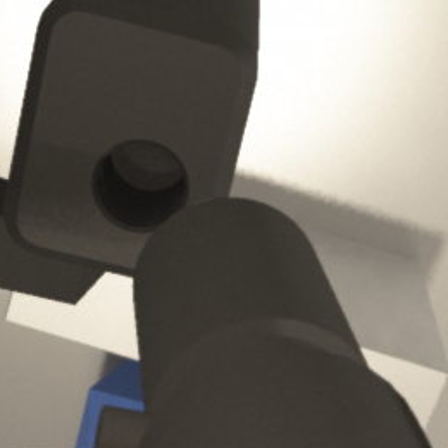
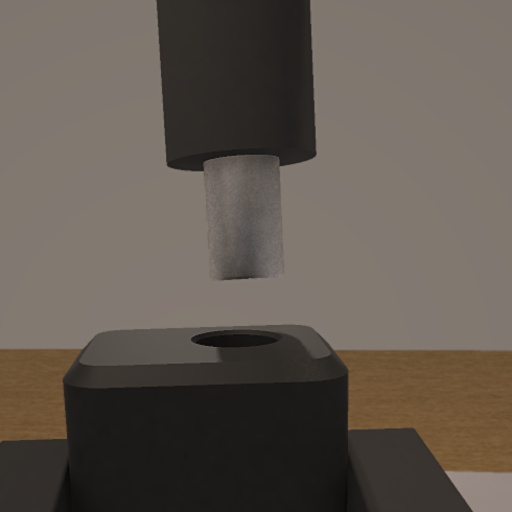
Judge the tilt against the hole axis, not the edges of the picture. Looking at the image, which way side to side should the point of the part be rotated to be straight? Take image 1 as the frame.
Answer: Right

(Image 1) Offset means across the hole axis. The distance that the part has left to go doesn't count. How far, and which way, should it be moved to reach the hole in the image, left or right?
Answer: 9.4 mm left

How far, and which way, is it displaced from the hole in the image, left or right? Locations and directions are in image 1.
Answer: 9.4 mm right

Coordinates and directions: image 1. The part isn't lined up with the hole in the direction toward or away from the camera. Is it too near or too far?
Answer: Too far

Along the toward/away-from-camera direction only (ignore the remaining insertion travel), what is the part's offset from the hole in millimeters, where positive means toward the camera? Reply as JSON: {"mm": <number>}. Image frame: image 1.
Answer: {"mm": -2.4}

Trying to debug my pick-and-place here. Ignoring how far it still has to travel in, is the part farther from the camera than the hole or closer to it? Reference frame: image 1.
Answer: Farther
